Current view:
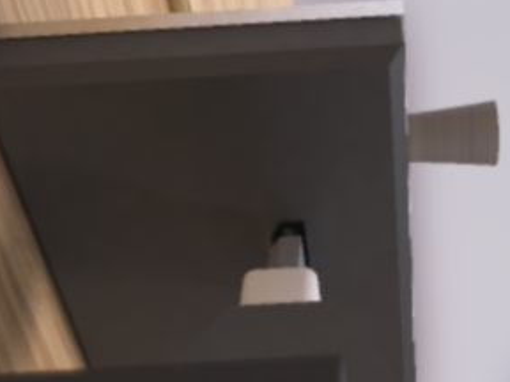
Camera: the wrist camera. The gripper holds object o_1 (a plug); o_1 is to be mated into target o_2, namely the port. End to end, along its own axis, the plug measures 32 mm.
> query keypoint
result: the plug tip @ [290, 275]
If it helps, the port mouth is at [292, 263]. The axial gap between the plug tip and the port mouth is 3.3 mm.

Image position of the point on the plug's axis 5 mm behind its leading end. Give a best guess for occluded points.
[288, 297]

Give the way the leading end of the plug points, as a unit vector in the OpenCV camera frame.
[-0.03, -0.68, 0.73]

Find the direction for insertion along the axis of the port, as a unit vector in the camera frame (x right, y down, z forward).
[-0.03, -0.68, 0.73]

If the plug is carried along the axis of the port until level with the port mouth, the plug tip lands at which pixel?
[291, 261]

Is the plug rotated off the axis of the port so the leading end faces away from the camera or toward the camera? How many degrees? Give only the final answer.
0 deg
